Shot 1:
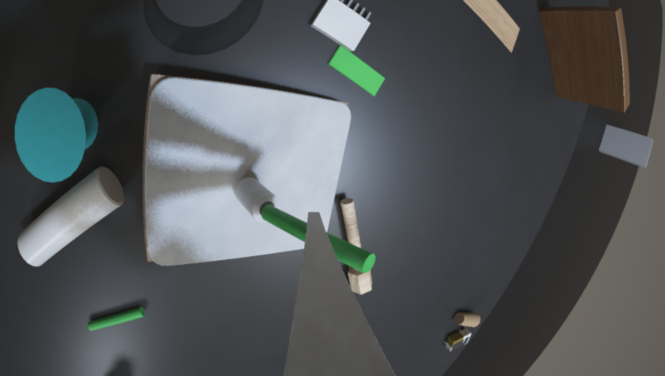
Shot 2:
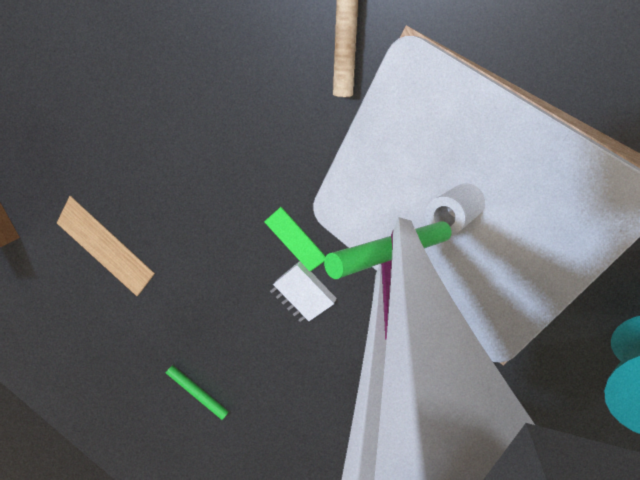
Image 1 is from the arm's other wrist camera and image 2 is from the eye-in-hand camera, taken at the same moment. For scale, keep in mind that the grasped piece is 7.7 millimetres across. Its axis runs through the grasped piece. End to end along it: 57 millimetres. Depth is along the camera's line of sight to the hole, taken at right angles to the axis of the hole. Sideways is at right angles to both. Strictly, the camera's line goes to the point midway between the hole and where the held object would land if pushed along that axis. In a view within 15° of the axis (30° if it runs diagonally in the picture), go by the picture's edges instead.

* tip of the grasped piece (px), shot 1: (267, 212)
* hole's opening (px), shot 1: (267, 209)
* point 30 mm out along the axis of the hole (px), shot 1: (297, 237)
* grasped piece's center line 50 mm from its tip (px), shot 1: (354, 256)
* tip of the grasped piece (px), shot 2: (442, 231)
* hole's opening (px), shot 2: (444, 216)
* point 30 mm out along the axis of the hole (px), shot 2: (413, 239)
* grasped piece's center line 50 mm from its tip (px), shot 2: (349, 261)
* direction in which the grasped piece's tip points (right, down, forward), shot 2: [0.73, -0.19, 0.66]
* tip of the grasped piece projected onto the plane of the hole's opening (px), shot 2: (449, 226)
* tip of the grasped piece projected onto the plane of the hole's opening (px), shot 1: (261, 206)
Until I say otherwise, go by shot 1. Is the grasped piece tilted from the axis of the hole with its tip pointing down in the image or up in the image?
down
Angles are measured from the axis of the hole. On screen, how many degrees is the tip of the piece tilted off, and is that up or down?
11°, down
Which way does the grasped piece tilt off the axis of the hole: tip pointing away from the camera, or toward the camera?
toward
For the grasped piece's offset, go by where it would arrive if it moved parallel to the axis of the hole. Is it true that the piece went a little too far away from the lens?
No
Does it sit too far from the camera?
No.
